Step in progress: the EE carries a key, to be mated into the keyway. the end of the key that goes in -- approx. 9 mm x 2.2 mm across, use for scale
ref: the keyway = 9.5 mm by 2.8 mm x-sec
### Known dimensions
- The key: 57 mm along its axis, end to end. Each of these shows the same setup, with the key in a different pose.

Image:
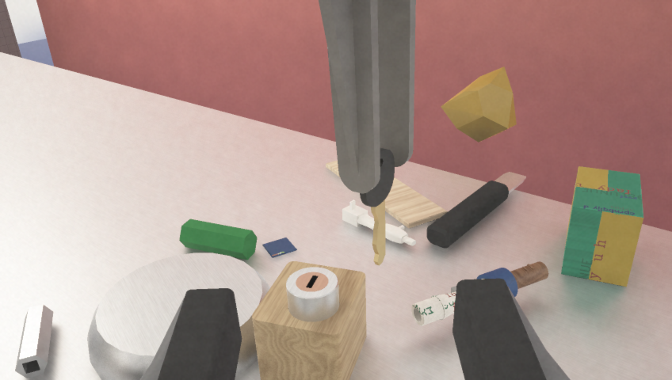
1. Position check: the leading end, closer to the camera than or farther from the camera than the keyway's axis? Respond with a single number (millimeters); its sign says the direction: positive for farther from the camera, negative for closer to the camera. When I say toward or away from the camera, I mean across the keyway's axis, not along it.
9.4
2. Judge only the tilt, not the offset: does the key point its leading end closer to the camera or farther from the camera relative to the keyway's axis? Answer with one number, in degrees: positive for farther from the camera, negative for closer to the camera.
1
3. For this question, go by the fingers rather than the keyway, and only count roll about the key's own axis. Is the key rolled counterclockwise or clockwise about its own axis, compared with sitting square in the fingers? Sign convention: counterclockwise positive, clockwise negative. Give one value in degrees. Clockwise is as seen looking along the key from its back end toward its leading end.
0
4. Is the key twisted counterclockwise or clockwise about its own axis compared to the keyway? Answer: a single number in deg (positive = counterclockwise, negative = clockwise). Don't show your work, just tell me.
-16
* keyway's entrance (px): x=312, y=281
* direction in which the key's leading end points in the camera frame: [0.05, 0.88, 0.47]

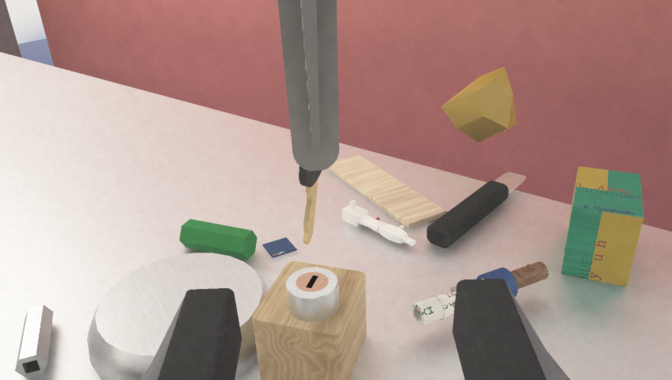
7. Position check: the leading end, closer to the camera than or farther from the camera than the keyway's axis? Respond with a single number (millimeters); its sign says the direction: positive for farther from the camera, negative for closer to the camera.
3.5
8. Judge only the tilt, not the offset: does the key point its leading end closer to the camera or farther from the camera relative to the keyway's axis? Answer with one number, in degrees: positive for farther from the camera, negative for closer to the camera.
7
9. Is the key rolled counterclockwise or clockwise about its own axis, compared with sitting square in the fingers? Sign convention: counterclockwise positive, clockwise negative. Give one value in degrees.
-24
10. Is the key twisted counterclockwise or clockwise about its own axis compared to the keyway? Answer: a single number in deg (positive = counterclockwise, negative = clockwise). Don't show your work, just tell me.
-1
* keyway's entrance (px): x=312, y=281
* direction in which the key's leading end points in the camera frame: [-0.09, 0.83, 0.55]

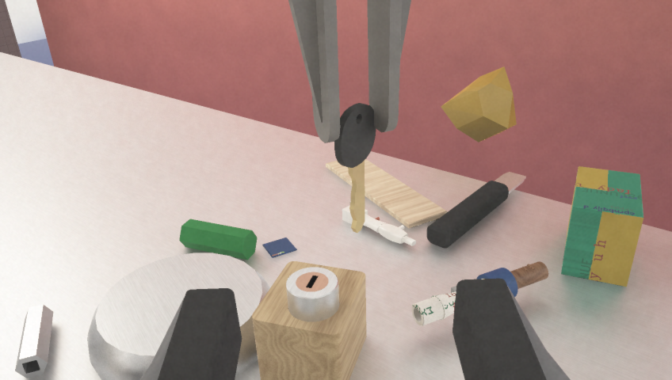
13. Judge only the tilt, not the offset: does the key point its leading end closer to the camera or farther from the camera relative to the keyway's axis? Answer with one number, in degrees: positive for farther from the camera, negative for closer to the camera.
2
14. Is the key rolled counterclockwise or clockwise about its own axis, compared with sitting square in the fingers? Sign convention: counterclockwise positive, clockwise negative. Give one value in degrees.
32
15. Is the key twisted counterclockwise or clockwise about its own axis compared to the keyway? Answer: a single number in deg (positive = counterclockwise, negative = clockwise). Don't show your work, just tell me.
-18
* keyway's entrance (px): x=312, y=281
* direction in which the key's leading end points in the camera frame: [0.03, 0.87, 0.49]

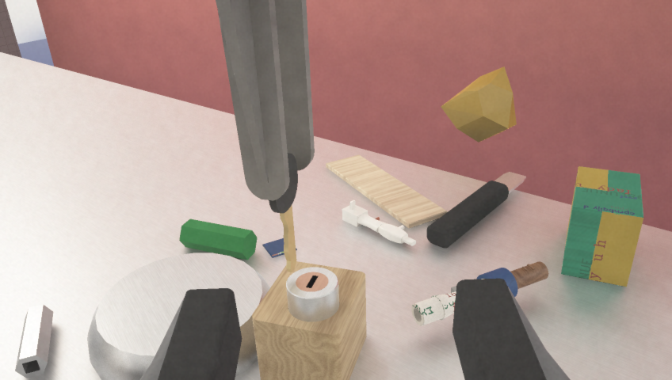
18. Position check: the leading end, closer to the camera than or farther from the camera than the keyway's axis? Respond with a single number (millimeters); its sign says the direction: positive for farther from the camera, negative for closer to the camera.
5.2
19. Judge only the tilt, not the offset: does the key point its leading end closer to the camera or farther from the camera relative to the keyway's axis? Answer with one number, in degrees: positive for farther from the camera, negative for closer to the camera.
0
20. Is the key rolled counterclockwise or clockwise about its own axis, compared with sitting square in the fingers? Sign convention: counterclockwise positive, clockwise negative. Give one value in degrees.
0
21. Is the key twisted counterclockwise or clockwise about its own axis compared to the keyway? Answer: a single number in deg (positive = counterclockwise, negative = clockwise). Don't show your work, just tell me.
0
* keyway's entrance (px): x=312, y=281
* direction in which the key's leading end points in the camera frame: [0.04, 0.89, 0.45]

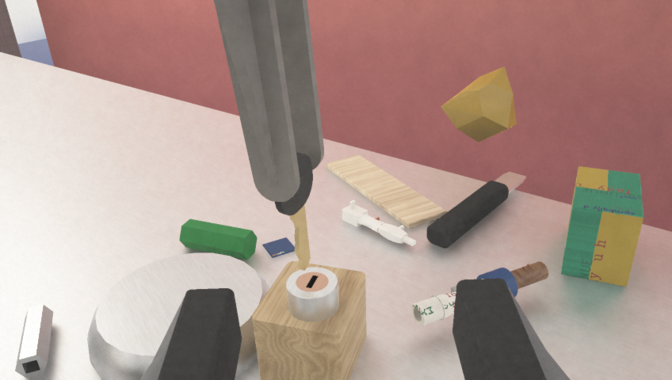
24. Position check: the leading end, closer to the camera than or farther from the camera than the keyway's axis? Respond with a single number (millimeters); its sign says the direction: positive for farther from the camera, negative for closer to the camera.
0.7
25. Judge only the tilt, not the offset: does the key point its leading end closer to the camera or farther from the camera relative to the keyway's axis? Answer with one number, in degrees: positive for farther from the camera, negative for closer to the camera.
6
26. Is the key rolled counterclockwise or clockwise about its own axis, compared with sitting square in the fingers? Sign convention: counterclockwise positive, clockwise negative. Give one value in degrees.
-10
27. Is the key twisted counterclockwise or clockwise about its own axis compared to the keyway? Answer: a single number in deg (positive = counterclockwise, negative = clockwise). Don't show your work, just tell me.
-10
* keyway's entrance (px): x=312, y=281
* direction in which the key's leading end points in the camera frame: [0.06, 0.84, 0.54]

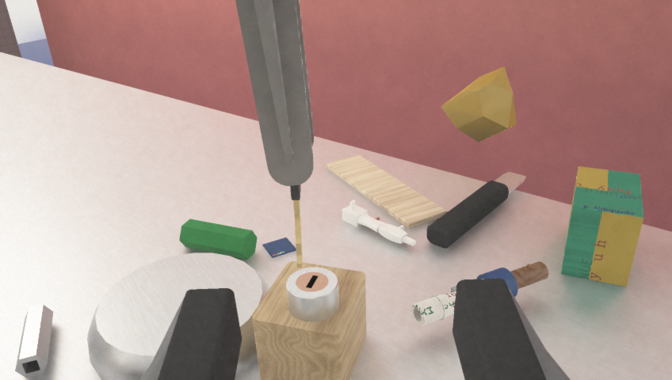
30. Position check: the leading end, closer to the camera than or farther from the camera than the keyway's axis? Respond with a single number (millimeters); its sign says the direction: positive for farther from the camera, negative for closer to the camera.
-4.2
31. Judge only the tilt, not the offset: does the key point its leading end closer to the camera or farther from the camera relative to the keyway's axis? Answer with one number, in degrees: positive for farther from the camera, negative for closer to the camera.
-6
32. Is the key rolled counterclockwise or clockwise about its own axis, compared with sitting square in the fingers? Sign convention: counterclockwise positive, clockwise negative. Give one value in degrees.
0
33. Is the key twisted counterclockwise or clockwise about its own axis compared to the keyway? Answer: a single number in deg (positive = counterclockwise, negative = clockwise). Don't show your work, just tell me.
20
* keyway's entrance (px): x=312, y=281
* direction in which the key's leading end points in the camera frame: [0.02, 0.93, 0.36]
